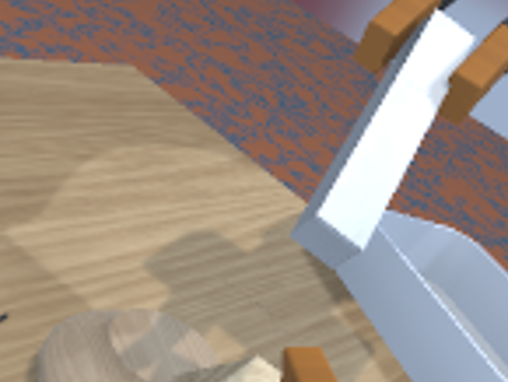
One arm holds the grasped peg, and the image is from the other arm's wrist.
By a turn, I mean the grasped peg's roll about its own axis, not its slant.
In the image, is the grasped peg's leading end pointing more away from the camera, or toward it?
Toward

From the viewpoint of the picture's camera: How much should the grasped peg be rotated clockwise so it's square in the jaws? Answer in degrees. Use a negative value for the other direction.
-18
